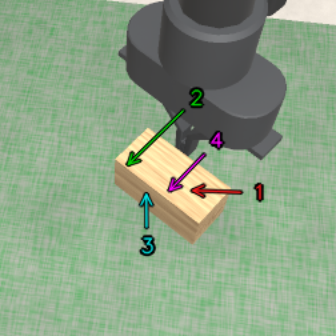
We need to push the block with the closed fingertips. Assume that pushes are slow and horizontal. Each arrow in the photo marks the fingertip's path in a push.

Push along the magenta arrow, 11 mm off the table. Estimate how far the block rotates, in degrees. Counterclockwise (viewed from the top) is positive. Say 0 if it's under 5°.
0
